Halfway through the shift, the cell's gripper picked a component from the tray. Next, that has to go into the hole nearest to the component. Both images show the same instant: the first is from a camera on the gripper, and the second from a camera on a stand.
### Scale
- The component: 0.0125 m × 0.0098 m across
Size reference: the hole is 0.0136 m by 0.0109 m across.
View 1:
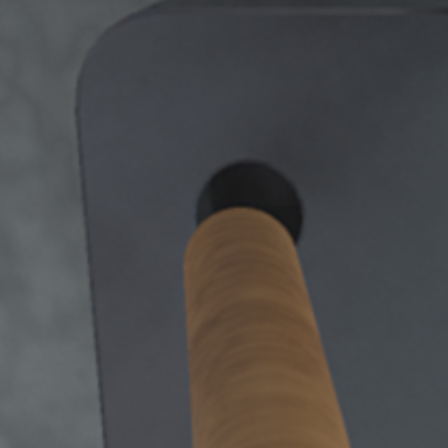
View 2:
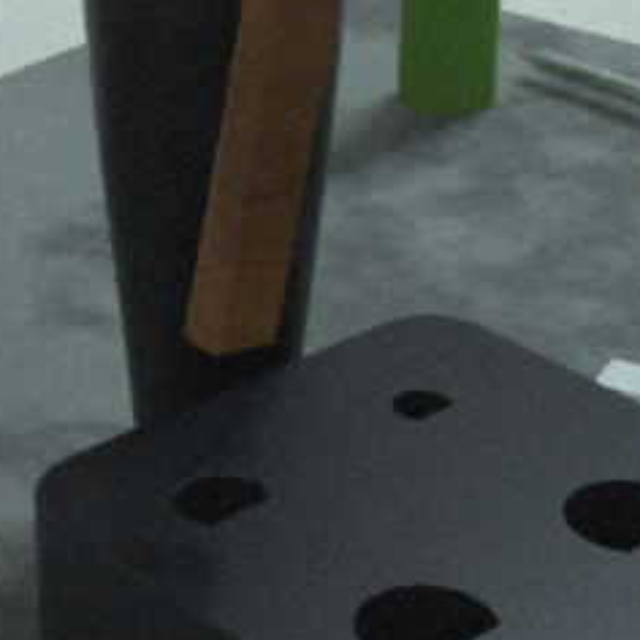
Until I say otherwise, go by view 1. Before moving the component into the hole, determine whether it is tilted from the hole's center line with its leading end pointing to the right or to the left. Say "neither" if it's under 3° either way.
Left
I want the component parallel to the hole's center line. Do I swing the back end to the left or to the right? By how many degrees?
8° left
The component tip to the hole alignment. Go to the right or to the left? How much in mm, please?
1.5 mm left
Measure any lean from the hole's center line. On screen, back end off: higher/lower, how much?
Lower, 4°
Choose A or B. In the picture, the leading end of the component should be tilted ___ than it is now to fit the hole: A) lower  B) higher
A
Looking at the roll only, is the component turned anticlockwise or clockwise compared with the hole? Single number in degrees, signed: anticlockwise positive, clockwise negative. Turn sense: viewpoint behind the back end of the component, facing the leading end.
-2
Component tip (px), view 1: (240, 266)
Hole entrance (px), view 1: (248, 220)
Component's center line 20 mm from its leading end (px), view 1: (251, 329)
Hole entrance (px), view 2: (221, 497)
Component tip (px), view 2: (229, 337)
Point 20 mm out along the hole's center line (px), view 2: (221, 374)
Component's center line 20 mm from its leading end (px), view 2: (254, 205)
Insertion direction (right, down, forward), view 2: [0.01, 0.92, 0.40]
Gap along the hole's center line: 25.2 mm
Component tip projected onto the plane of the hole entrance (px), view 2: (229, 494)
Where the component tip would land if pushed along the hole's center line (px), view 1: (260, 220)
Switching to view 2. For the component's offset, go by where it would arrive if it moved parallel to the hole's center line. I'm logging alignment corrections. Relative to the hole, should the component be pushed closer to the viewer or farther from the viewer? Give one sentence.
It should be pushed closer to the viewer.
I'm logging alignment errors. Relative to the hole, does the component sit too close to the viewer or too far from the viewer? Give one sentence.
It sits too far from the viewer.
